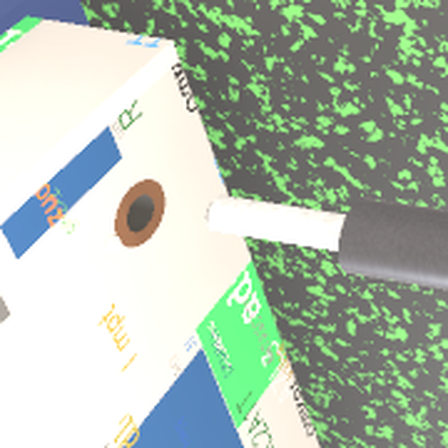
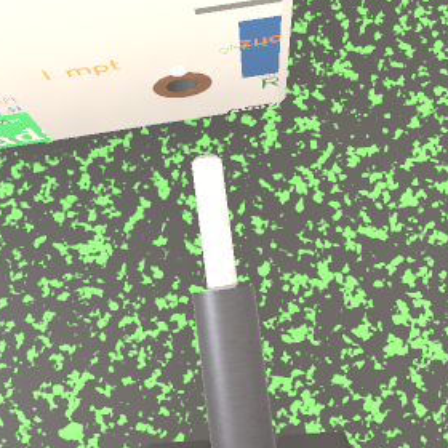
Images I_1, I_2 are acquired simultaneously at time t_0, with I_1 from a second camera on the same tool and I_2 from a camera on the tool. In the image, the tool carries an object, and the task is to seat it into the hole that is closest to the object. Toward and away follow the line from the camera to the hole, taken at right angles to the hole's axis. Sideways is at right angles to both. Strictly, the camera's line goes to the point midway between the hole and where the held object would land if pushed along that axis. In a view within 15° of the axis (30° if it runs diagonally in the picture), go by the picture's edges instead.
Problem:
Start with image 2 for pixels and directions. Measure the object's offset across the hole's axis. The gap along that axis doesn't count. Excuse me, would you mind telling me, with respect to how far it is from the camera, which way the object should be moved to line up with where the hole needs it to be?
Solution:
Nearer the camera
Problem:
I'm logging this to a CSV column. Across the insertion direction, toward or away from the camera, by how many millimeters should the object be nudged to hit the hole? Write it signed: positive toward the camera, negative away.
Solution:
1
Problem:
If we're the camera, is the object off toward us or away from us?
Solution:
away from us
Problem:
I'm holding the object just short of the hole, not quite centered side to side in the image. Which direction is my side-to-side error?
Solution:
Rightward.
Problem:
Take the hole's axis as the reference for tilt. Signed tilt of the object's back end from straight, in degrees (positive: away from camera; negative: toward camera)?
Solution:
+4.7°
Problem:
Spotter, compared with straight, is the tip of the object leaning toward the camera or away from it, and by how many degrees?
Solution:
Toward the camera, 4.7°
